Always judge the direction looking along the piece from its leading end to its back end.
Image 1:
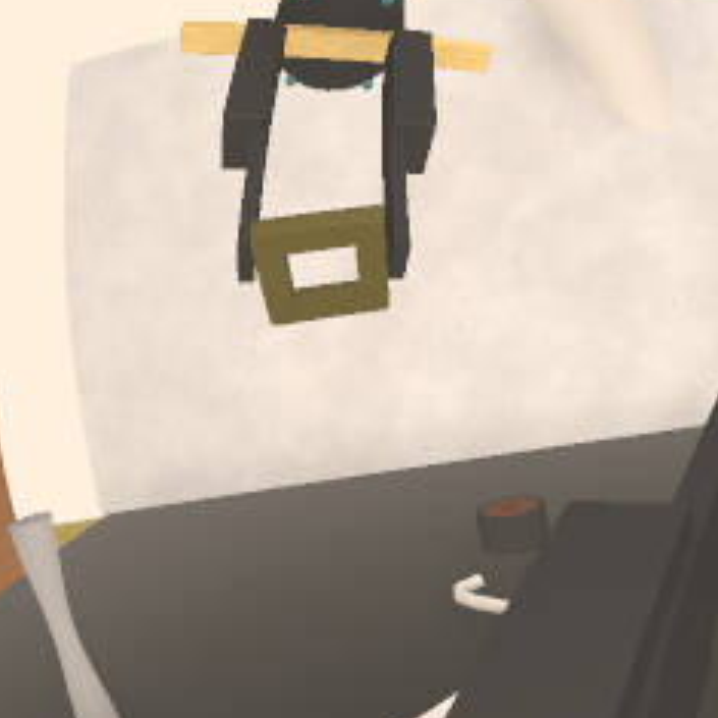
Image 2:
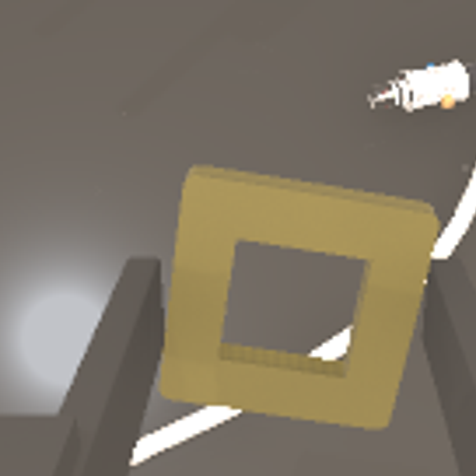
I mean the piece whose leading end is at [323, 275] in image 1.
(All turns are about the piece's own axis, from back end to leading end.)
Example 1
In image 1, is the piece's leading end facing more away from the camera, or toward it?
Toward
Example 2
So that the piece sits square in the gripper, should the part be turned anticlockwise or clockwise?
Clockwise
